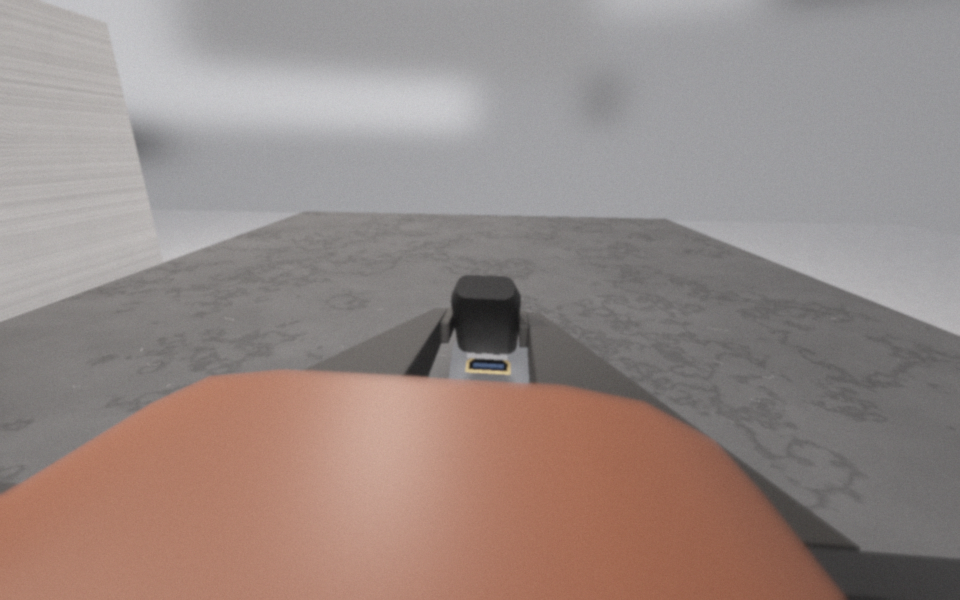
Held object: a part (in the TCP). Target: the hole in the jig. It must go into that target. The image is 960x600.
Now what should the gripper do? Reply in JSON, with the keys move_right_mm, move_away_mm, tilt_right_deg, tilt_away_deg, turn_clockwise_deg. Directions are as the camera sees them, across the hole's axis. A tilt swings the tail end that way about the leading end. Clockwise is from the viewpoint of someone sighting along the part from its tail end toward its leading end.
{"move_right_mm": 0.1, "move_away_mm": 0.0, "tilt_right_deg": 0, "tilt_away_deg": 0, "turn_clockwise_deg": 0}
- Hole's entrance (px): (488, 364)
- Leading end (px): (487, 353)
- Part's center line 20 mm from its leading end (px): (486, 324)
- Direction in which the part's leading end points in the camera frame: [0.03, 0.55, 0.83]
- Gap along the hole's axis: 9.1 mm
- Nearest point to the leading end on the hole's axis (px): (487, 353)
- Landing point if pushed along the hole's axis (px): (488, 364)
